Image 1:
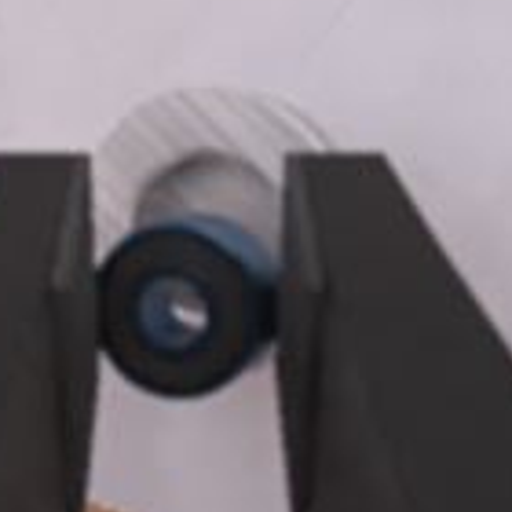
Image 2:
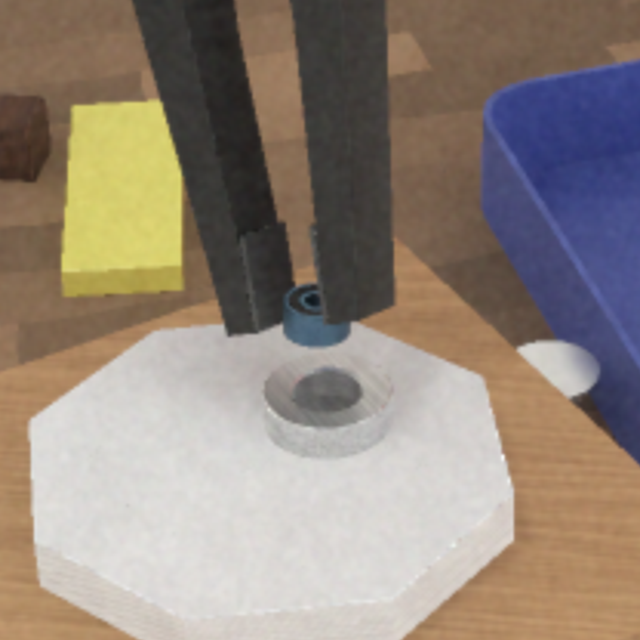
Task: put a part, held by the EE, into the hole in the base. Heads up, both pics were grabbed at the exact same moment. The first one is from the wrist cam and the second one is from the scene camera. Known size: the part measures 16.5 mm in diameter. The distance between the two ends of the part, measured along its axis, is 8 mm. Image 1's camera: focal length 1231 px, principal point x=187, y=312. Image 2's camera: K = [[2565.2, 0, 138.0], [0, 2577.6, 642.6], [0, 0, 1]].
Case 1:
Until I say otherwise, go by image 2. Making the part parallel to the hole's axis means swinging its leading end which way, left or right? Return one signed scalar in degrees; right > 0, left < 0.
3

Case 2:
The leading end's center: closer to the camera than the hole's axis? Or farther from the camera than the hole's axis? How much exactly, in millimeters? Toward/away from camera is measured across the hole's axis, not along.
6.1 mm farther

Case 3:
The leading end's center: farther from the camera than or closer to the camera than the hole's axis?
farther
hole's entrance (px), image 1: x=203, y=236
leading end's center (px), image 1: x=201, y=298
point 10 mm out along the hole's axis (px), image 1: x=175, y=242
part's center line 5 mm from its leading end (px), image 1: x=184, y=306
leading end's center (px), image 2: x=316, y=329
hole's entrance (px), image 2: x=326, y=389
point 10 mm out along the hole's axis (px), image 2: x=325, y=355
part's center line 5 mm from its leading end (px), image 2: x=317, y=311
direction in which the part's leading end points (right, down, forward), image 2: [0.02, 0.77, 0.64]
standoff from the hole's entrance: 13.6 mm
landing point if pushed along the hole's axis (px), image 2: x=318, y=375
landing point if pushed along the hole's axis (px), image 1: x=237, y=284
